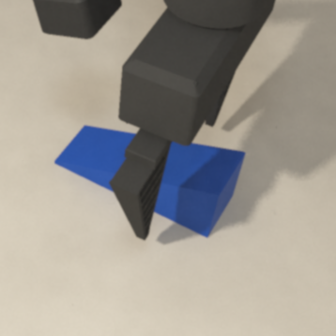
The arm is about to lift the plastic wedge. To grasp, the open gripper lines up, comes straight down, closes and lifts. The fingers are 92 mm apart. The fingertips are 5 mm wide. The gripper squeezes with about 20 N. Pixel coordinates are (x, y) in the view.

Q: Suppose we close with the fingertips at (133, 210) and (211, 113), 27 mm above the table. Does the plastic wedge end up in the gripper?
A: Yes.
